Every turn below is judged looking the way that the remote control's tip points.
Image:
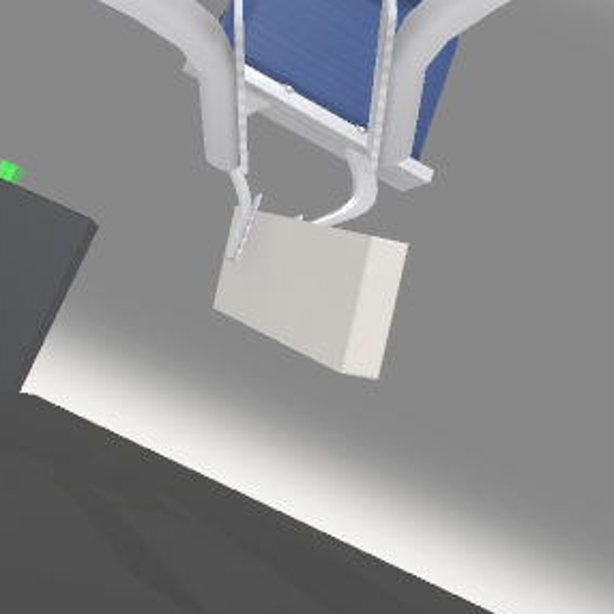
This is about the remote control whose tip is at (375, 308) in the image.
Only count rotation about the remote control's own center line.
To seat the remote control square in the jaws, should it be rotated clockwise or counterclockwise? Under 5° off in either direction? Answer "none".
Counterclockwise
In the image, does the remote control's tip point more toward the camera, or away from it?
Toward
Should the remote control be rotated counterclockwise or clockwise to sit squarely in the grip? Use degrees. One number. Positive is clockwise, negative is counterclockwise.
-14
